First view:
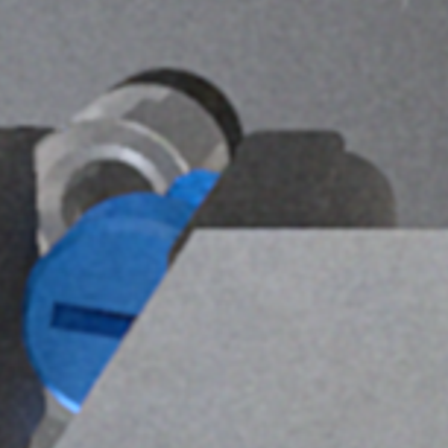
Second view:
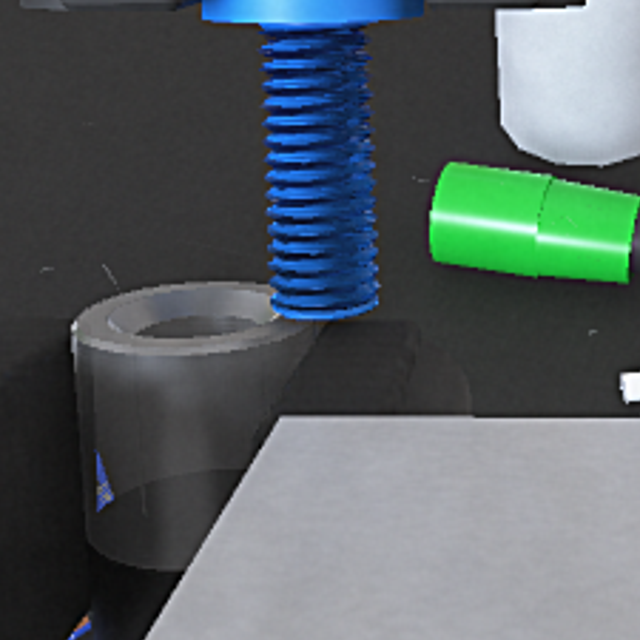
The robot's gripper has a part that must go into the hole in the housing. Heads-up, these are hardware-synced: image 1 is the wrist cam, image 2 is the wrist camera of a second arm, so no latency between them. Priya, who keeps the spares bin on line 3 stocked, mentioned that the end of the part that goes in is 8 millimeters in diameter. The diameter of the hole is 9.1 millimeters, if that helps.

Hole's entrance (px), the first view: x=104, y=211
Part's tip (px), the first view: x=205, y=210
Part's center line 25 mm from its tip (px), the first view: x=135, y=312
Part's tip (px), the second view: x=325, y=305
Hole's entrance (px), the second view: x=196, y=312
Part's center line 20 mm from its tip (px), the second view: x=315, y=29
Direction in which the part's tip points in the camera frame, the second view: [0.01, 0.98, 0.20]
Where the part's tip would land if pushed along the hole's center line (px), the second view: x=325, y=308
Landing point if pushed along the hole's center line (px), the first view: x=205, y=210
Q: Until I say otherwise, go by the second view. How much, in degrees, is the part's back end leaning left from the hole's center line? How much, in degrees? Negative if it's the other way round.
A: 0
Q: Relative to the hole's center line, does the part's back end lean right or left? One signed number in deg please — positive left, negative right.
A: 0
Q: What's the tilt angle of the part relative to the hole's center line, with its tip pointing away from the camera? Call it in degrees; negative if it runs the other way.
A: 0
